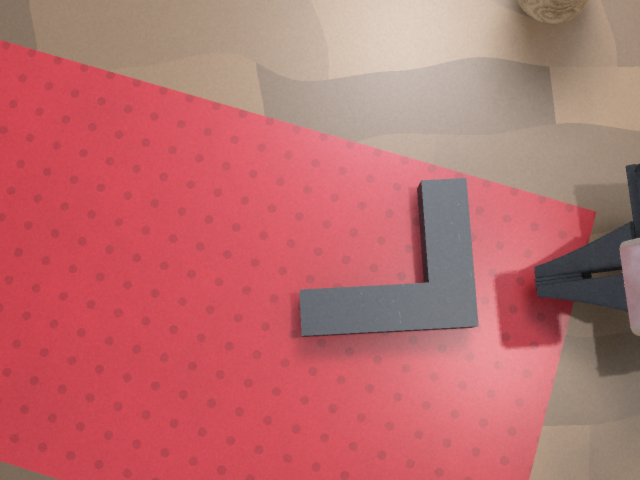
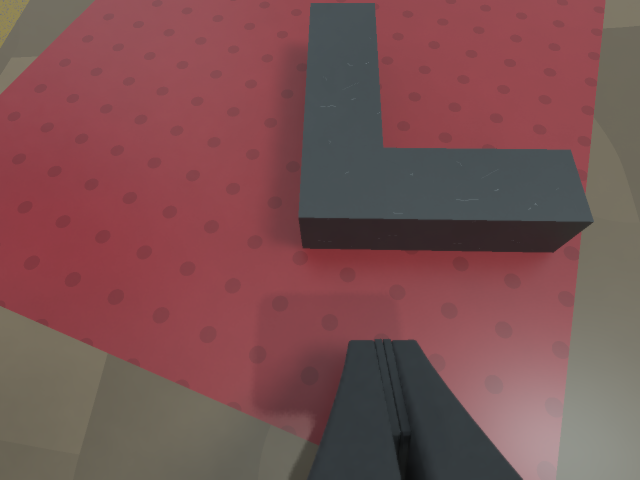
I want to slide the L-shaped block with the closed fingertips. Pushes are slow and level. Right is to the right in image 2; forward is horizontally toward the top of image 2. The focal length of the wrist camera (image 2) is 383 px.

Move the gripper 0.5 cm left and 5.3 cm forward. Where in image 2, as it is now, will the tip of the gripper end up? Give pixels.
(354, 194)

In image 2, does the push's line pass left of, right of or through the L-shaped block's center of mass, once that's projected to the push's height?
Left of it

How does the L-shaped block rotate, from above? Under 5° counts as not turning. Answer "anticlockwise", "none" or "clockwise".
clockwise
